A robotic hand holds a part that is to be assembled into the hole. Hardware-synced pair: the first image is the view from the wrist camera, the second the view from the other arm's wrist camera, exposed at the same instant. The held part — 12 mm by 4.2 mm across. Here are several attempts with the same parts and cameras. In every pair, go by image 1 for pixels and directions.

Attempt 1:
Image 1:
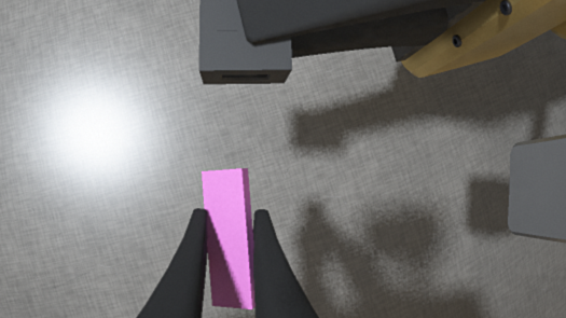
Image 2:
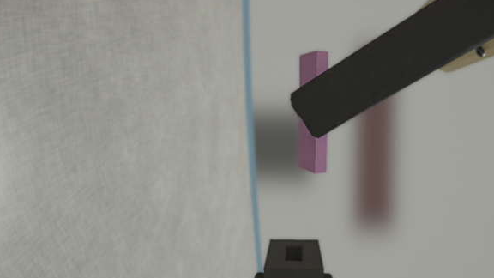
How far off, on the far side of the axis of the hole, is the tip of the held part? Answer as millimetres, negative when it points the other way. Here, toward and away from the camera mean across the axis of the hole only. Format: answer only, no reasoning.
-5.6

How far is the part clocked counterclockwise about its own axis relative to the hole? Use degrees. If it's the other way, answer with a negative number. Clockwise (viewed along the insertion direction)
25.8

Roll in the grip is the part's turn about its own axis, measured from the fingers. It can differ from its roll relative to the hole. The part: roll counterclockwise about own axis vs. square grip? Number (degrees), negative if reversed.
25.8
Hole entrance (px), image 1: (244, 77)
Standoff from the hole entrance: 27.0 mm

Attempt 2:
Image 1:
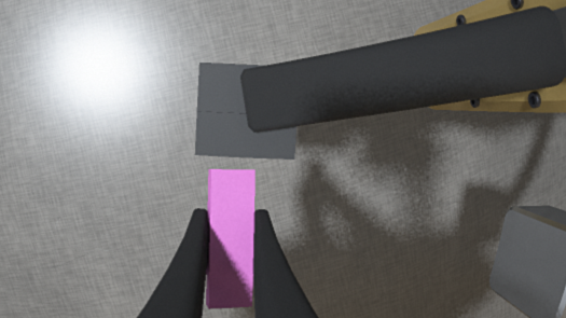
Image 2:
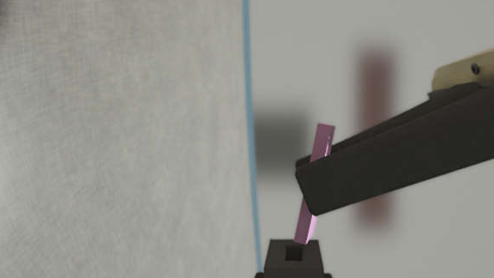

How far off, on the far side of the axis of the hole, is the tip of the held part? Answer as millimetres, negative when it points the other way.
-3.2

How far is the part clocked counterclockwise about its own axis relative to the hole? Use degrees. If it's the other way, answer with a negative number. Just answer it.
-13.8

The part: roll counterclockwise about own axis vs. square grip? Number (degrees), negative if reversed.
-13.8
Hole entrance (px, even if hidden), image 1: (244, 153)
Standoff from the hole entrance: 4.3 mm

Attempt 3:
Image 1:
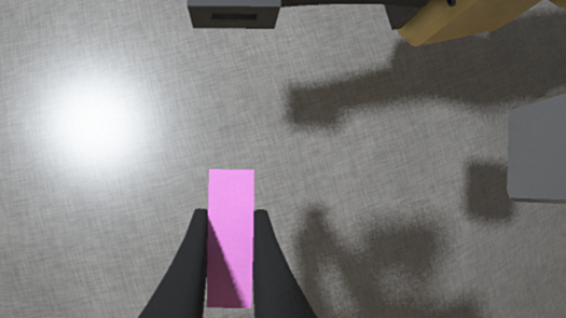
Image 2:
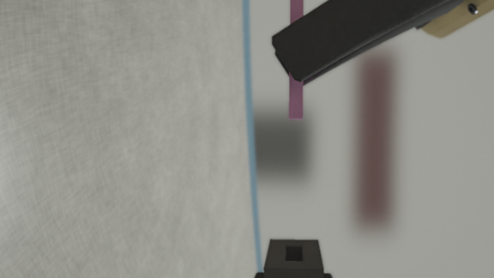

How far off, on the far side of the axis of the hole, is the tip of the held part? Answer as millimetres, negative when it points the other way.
0.0

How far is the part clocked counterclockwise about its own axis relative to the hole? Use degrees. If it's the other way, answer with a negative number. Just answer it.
0.0

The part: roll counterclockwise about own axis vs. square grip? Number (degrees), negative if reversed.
0.0
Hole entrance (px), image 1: (233, 18)
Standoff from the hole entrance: 43.7 mm

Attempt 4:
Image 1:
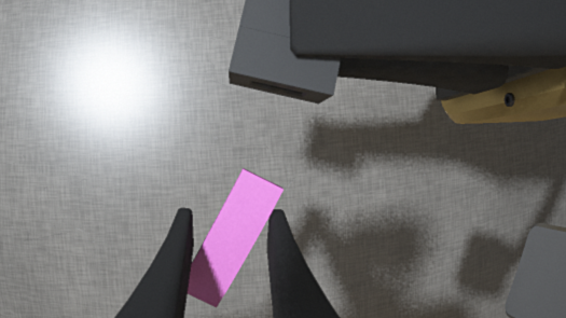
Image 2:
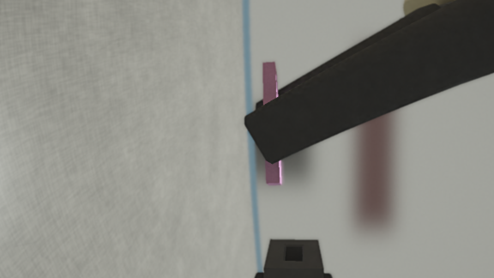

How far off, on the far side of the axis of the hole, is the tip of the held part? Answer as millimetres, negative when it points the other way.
6.6

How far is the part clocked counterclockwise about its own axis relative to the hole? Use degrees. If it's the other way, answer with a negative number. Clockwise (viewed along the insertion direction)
0.0

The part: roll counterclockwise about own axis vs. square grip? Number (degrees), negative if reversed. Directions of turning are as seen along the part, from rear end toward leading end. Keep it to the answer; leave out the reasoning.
1.7
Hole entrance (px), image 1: (277, 89)
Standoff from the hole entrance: 23.4 mm

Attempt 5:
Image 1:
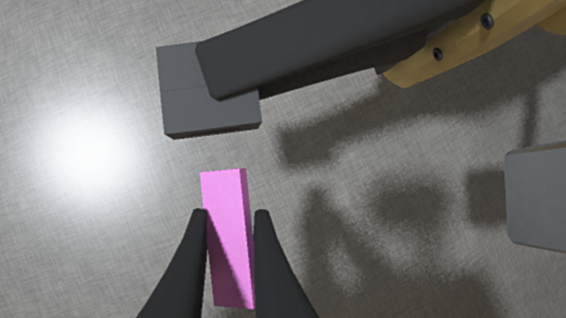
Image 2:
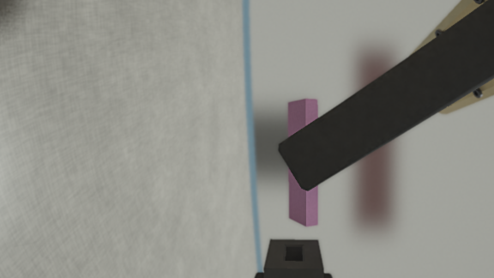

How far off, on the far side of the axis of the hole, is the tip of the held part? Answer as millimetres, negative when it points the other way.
-2.7

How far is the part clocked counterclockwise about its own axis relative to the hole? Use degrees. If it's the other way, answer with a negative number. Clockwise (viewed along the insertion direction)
27.5

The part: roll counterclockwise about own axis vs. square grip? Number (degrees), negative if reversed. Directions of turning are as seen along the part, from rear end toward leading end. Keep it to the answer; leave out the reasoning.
27.4
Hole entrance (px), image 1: (214, 131)
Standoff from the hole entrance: 11.0 mm

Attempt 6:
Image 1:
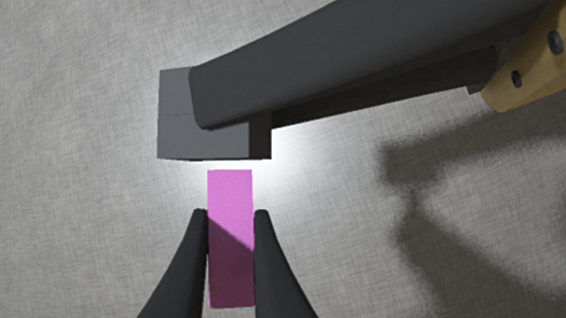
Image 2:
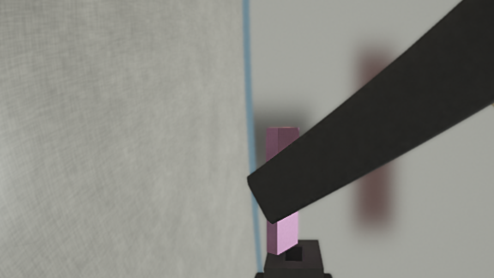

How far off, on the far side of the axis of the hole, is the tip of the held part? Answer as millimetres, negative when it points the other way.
2.4

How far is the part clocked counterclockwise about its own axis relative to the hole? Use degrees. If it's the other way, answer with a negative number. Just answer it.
-31.2

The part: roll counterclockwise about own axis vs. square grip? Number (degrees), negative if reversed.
-7.6
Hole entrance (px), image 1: (215, 159)
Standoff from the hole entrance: 2.5 mm
